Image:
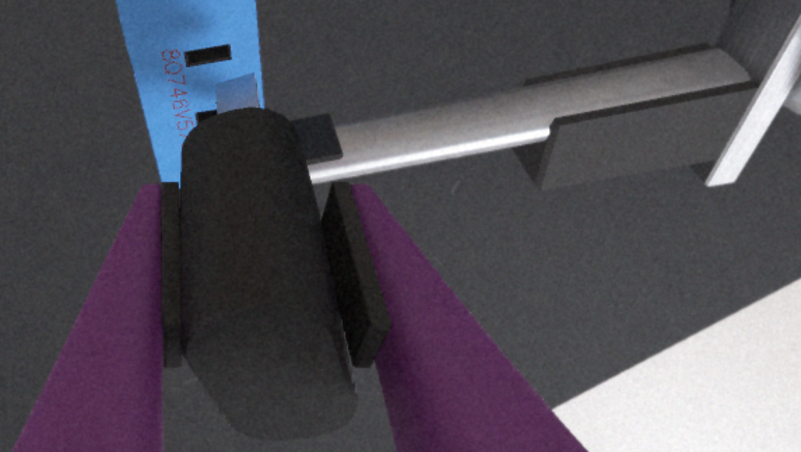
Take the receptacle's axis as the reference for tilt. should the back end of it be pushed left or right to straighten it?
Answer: right
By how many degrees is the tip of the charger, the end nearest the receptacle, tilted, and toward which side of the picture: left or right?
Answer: 2° to the right
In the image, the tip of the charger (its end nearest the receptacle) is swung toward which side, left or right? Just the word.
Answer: right
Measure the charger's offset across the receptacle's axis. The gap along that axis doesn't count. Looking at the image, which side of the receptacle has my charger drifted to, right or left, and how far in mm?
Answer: Right, 5 mm
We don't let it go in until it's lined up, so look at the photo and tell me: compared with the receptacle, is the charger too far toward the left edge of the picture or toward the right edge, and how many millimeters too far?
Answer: Toward the right edge, 5 mm
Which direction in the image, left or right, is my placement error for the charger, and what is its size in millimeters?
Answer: Right, 5 mm
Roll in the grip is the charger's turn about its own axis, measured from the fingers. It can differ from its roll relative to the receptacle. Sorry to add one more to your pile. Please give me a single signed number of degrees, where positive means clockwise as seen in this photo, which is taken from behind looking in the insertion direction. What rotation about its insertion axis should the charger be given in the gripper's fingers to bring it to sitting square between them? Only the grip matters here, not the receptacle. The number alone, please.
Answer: 21
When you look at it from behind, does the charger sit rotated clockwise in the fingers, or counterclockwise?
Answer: counterclockwise
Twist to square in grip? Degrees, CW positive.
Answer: +21°
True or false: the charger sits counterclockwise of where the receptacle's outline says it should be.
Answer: True.
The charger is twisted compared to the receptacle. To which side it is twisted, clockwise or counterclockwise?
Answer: Counterclockwise
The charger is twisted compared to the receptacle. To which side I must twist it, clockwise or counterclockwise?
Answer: Clockwise
